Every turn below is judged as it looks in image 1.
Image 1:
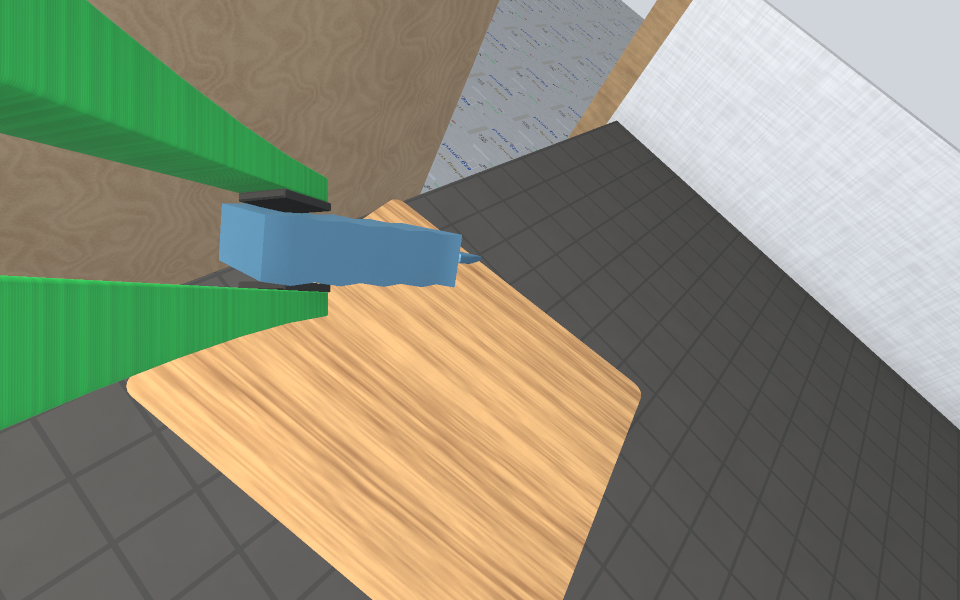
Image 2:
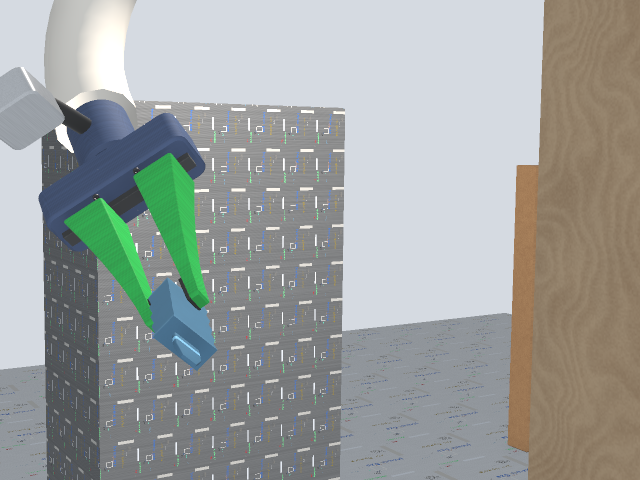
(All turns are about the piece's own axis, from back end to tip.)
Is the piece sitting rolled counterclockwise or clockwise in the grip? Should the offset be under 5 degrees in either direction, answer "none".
clockwise
